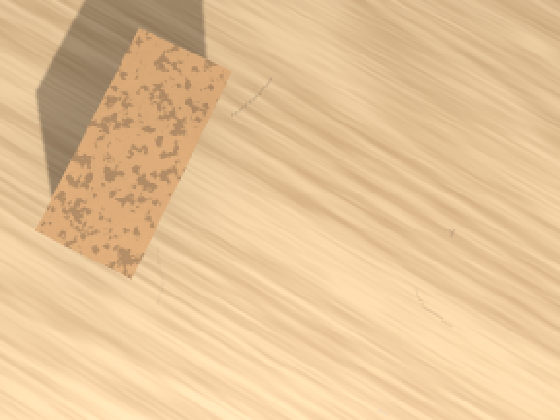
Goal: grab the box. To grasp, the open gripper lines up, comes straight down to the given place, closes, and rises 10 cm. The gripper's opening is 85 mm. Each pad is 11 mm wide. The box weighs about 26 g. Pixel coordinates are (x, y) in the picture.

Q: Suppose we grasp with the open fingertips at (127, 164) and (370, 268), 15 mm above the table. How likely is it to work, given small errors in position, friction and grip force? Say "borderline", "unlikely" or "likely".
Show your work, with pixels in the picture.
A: Way in: a finger hits the box at (96, 149).
Answer: unlikely
